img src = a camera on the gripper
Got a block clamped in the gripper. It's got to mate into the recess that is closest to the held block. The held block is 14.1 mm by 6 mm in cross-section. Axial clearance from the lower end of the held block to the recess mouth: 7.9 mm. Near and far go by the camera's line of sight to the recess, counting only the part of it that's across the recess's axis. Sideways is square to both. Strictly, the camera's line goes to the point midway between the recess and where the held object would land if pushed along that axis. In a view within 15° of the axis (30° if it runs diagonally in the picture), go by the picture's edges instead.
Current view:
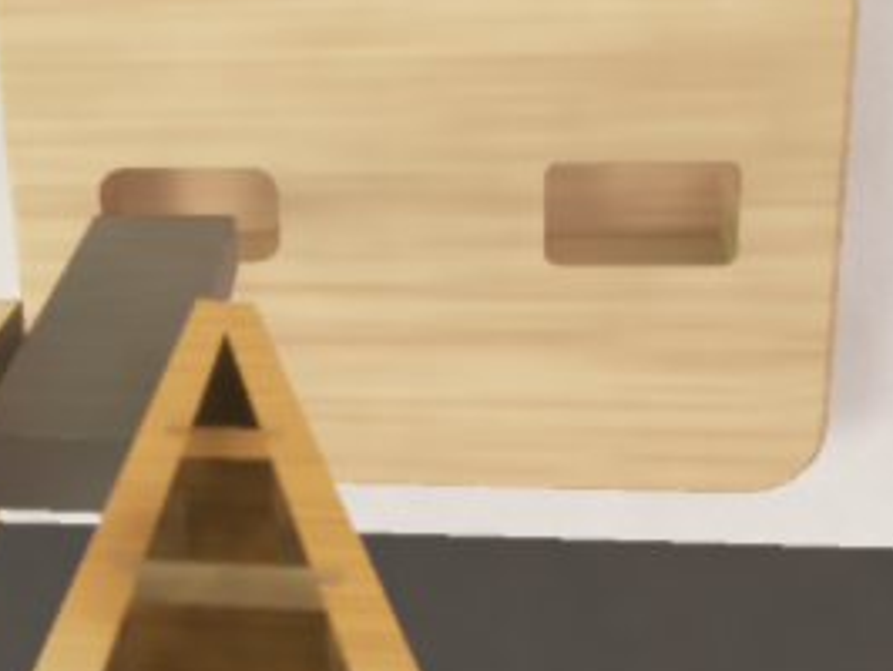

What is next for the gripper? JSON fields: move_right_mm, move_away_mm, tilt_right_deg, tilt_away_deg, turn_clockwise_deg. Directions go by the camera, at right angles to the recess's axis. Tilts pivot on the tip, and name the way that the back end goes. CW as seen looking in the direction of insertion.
{"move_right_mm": 1.2, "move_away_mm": -0.1, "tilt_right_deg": 0, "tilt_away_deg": -1, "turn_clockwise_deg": 0}
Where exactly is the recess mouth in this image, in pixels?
[189, 215]
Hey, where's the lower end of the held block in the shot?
[165, 243]
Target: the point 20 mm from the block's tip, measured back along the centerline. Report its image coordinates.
[122, 346]
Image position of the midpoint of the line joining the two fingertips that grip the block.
[114, 363]
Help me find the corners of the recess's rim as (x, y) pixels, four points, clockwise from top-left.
[96, 168], [277, 167], [281, 262], [104, 262]
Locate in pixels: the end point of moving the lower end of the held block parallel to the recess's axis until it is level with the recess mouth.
[178, 211]
